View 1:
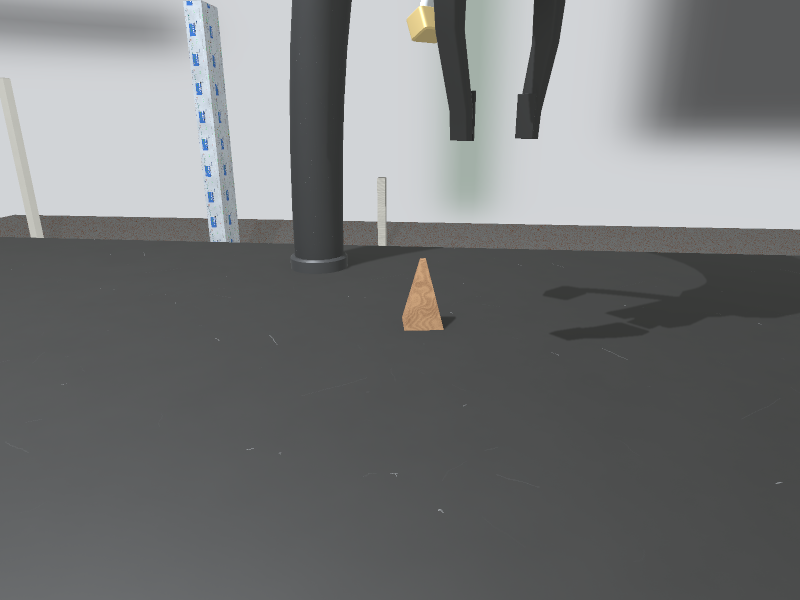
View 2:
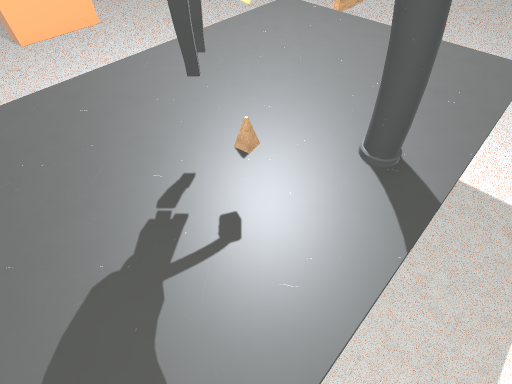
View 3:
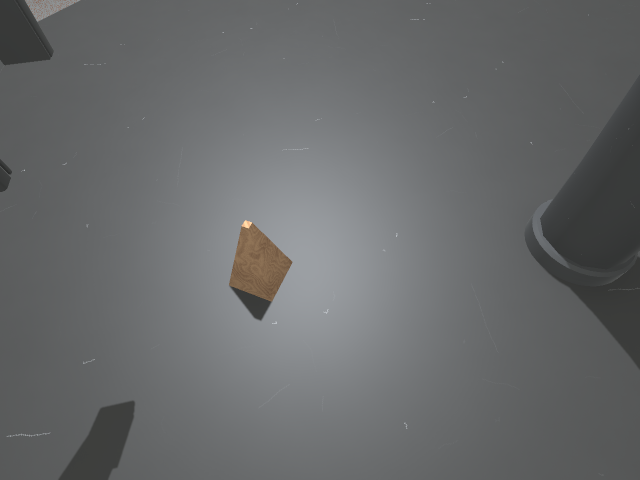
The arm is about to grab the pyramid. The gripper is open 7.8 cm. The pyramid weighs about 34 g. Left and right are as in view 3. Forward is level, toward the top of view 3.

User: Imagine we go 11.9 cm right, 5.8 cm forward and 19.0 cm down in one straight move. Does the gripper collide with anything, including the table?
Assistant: No
